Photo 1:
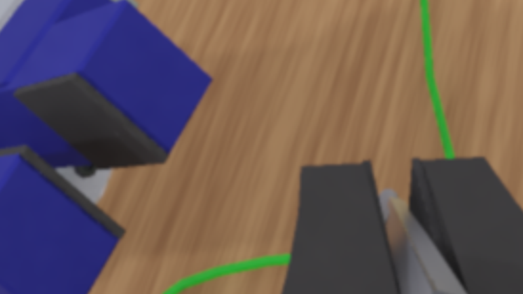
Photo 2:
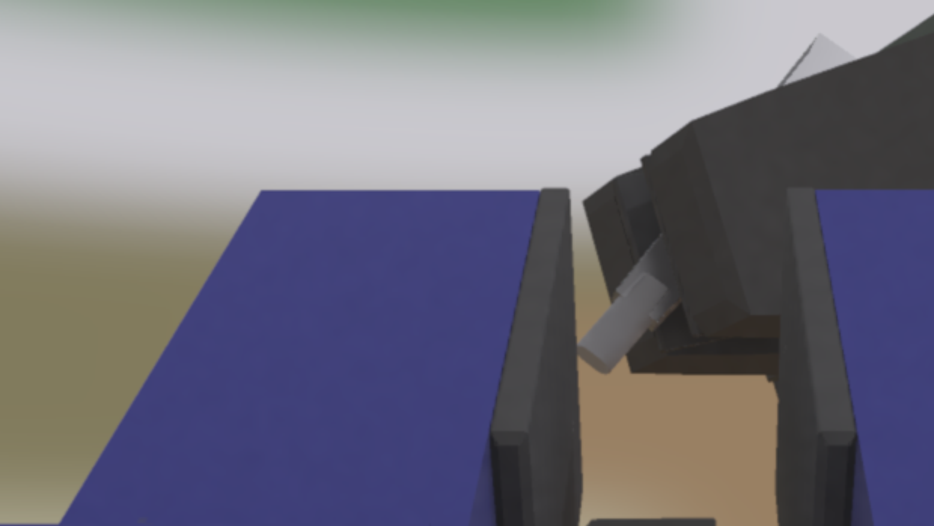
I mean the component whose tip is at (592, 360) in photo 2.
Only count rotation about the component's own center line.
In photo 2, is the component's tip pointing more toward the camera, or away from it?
toward
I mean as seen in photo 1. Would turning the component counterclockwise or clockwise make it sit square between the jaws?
counterclockwise
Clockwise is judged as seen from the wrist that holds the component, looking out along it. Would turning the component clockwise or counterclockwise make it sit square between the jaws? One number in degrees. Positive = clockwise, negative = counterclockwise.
-19.2
